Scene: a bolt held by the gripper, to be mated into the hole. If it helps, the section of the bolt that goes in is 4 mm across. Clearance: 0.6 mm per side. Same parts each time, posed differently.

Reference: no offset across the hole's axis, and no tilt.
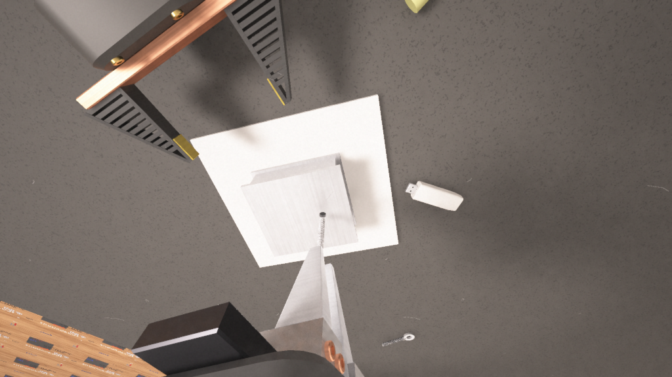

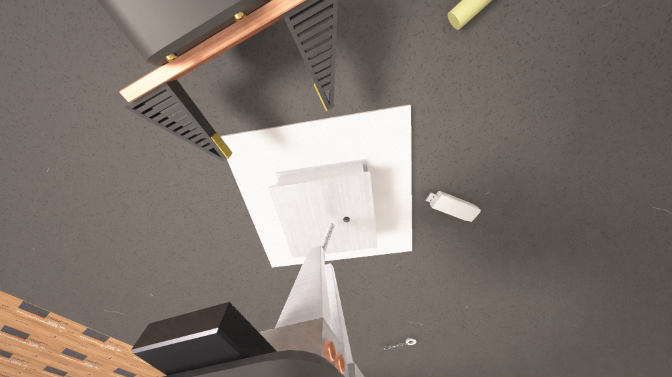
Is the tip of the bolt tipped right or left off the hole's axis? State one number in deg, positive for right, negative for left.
11
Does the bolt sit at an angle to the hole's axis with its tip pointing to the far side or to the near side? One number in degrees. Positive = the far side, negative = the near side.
8
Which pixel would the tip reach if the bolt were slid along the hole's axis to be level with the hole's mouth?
(332, 220)

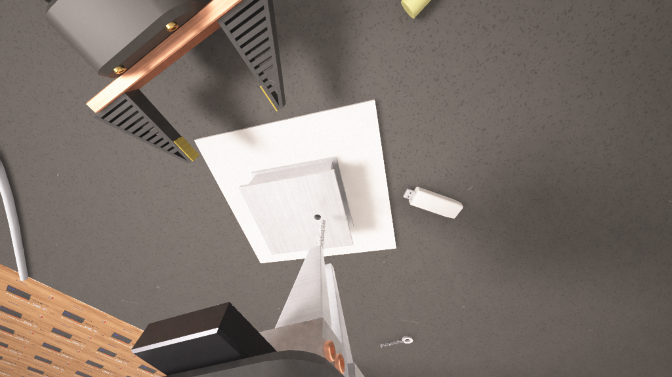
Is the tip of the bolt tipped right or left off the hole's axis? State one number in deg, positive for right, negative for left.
-3
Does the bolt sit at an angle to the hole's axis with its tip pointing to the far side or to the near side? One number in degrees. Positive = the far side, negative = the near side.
4
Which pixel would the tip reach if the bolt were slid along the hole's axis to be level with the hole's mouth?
(323, 215)

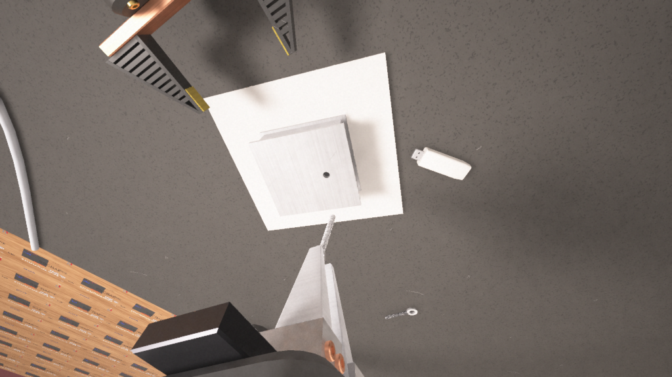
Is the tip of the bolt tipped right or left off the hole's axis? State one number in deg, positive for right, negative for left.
6
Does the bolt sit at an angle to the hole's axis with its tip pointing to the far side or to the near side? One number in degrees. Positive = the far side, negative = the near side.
-4
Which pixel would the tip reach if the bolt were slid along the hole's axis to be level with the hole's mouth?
(335, 196)

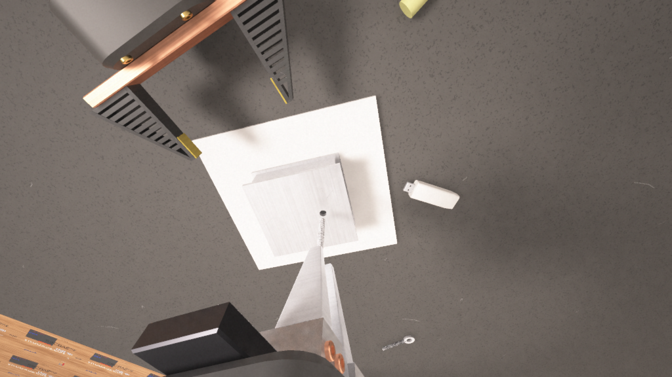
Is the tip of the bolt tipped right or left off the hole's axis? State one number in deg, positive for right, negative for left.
1
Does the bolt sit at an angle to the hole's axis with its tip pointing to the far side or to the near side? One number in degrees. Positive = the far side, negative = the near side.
-2
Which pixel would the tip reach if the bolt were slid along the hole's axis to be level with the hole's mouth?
(322, 213)

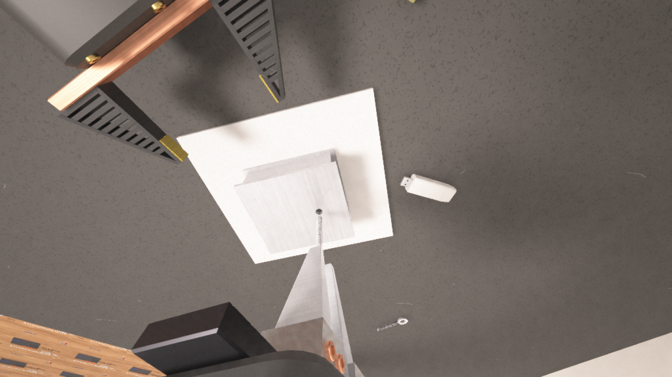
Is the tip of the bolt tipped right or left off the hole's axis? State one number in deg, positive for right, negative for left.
0
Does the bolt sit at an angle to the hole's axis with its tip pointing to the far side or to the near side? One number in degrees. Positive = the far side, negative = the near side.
0
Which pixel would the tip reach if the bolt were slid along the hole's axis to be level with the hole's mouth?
(319, 212)

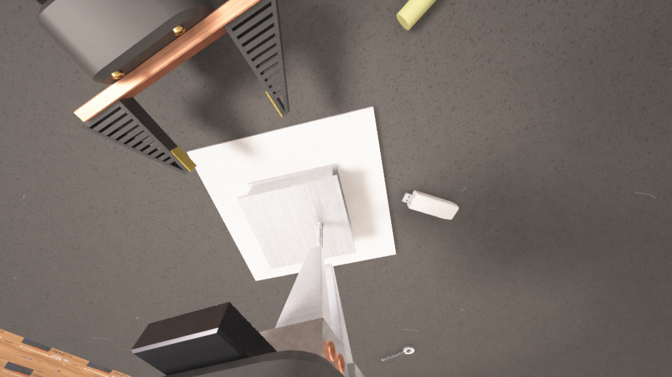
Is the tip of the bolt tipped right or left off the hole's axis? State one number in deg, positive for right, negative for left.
-1
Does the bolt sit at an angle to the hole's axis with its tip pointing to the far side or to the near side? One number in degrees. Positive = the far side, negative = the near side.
3
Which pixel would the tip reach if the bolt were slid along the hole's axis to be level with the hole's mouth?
(320, 222)

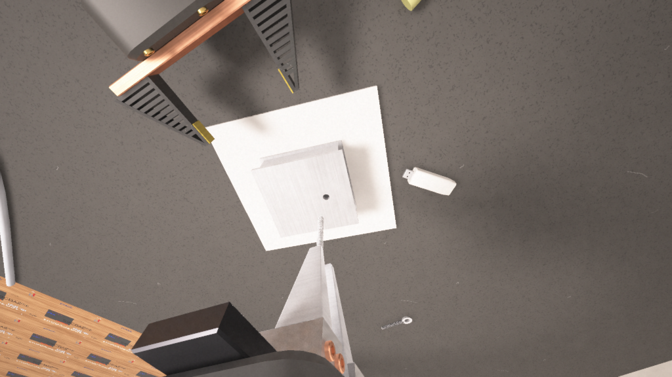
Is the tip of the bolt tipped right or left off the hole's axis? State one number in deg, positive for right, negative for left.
-2
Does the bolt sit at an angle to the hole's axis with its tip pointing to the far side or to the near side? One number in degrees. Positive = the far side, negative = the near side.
-2
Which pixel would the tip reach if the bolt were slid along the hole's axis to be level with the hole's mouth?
(322, 199)
